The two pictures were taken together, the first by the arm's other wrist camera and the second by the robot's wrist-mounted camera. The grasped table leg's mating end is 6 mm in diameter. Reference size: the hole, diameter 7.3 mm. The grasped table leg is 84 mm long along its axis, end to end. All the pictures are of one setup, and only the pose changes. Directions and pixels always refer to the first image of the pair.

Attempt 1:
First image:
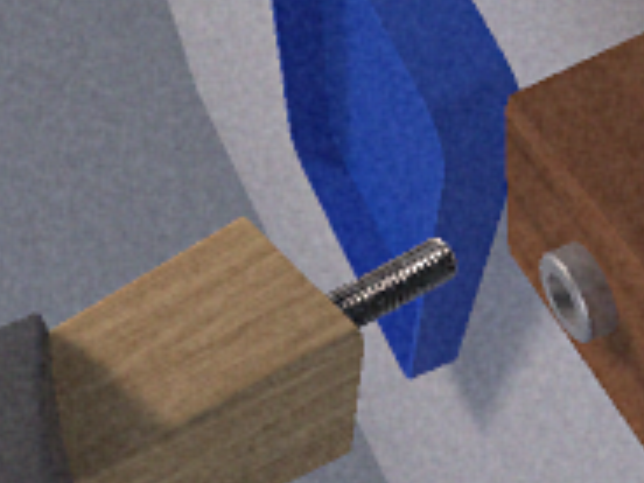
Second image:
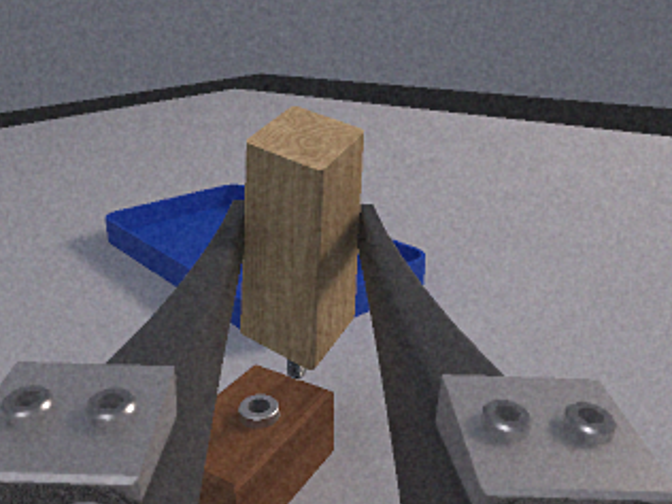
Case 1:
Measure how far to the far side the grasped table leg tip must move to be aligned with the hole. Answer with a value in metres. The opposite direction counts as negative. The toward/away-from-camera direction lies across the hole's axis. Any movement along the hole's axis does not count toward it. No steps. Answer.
+0.0050
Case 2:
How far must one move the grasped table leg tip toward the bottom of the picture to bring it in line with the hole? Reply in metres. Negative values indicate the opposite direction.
+0.0110
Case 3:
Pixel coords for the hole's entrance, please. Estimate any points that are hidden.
x=562, y=299

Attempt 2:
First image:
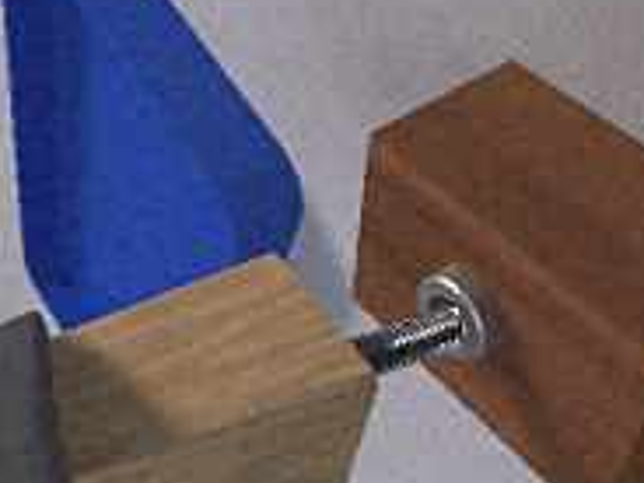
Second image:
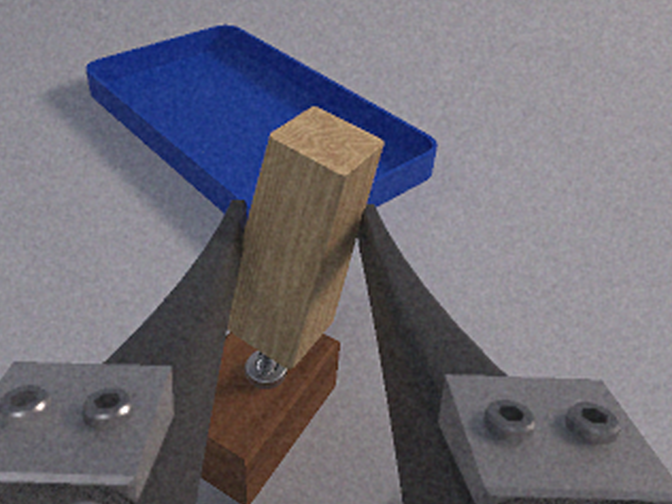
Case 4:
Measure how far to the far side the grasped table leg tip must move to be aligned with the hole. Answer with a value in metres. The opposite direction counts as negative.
+0.0015
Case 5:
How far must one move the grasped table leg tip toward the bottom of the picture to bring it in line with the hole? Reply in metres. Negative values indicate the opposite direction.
-0.0011
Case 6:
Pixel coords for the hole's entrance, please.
x=447, y=320
